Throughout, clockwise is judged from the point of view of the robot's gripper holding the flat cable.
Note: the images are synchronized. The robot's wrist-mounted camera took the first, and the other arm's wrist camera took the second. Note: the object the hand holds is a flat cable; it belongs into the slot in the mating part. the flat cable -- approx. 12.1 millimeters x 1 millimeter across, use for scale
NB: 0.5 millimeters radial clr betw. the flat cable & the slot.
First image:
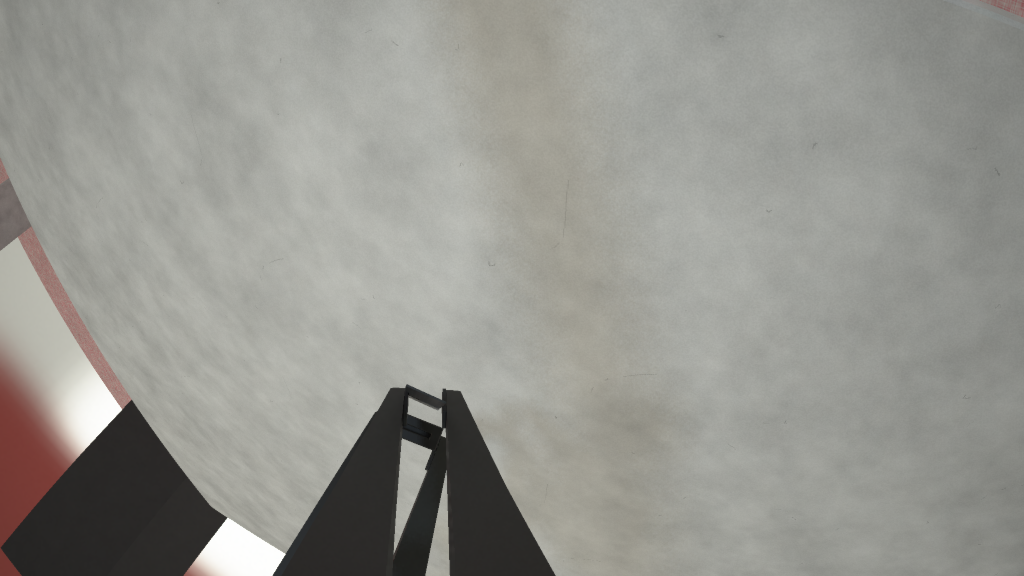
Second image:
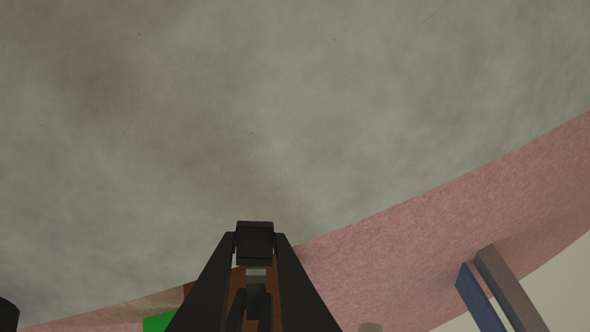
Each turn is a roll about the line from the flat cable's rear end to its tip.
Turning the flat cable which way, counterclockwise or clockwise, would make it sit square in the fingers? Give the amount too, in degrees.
Counterclockwise, 21.7 deg
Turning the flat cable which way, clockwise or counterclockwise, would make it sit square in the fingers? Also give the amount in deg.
Counterclockwise, 21.7 deg
